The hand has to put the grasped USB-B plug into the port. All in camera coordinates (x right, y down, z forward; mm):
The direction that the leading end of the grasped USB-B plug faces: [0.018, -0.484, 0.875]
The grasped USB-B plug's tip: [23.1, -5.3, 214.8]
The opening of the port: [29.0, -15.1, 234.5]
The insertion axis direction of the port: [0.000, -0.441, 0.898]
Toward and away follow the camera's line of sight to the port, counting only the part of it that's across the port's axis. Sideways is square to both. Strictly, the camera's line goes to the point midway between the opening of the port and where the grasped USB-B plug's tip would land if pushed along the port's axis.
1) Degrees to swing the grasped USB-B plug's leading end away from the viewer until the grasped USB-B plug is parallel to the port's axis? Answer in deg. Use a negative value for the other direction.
2.4
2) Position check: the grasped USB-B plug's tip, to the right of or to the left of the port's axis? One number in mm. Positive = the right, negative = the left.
-5.7
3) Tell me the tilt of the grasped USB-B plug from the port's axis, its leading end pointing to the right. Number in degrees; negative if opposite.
1.8
